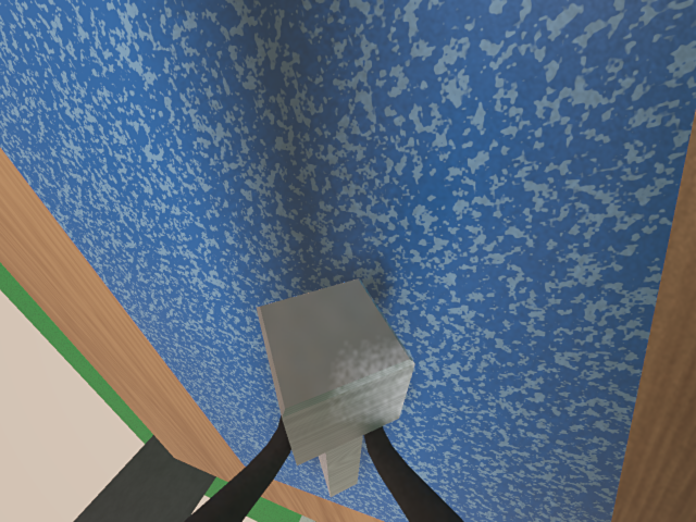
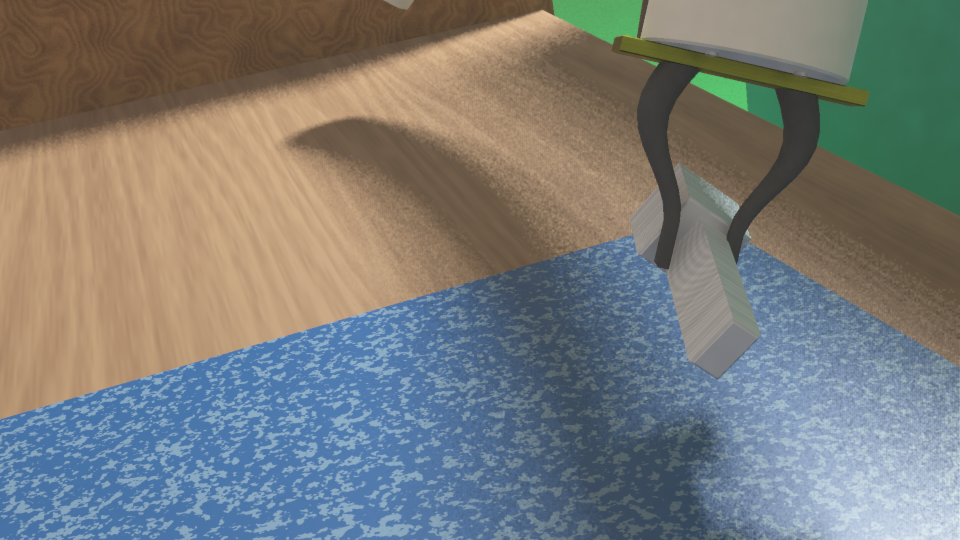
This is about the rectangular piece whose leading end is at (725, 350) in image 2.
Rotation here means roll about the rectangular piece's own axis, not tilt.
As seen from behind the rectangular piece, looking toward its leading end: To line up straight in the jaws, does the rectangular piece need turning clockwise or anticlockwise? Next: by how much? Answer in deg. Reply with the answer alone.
22.5° clockwise

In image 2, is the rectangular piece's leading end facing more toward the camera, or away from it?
Toward

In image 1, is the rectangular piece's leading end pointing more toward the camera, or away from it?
Away

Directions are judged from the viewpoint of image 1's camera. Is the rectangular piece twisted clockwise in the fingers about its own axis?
No

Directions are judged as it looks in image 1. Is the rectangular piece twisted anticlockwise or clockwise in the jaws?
Anticlockwise
